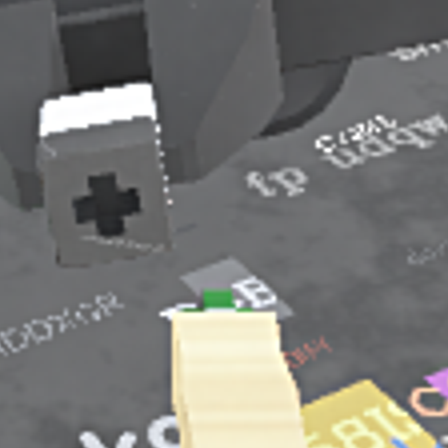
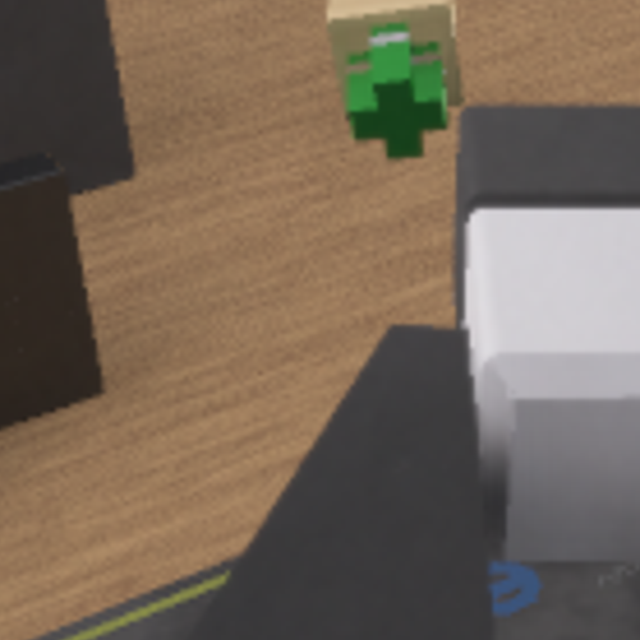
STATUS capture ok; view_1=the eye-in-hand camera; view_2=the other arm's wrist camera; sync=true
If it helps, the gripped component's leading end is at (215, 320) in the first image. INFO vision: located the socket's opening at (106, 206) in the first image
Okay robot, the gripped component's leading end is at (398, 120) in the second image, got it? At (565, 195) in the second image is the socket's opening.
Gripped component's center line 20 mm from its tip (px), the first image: (233, 412)
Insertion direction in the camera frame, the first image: [0.01, -0.46, 0.89]
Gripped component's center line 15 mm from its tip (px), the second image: (395, 22)
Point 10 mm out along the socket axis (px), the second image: (549, 109)
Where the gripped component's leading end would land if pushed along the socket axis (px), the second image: (404, 287)
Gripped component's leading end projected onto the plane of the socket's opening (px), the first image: (202, 249)

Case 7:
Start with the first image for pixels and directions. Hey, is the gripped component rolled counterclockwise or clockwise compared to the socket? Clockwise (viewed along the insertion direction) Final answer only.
Clockwise

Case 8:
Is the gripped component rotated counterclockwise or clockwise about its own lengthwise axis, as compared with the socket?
Clockwise

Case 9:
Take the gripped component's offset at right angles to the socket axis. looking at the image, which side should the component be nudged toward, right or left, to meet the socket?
left

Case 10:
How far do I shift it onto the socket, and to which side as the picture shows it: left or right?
10.6 mm to the left

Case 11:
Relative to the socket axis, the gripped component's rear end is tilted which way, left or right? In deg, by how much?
0.0 degrees

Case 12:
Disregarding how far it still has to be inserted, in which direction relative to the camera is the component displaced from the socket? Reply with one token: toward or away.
away

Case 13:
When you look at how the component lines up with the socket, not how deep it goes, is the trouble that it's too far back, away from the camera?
Yes
